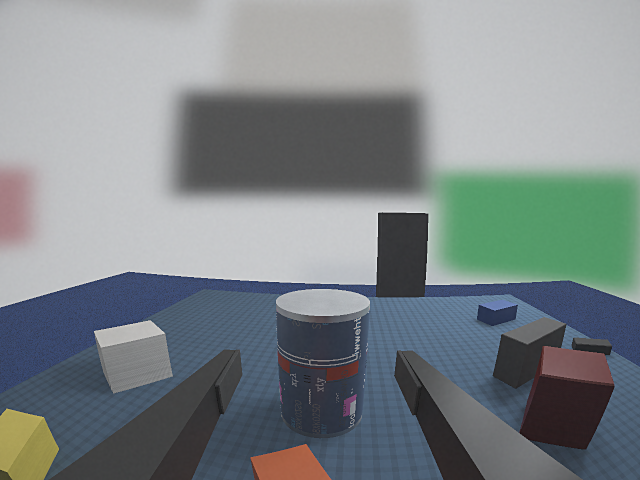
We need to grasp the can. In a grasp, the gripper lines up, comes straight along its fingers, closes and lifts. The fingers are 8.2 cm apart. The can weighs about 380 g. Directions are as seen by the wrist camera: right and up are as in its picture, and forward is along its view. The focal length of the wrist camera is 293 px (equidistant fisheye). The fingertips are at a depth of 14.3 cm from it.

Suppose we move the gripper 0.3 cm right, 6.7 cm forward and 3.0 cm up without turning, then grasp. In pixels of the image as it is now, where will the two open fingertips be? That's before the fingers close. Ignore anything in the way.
(266, 287) and (378, 288)

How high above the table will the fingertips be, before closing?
12.4 cm

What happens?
The fingers miss it, and close on air.

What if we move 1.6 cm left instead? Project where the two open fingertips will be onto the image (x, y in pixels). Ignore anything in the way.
(212, 359) and (365, 364)

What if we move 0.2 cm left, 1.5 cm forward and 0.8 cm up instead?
(244, 339) and (386, 340)
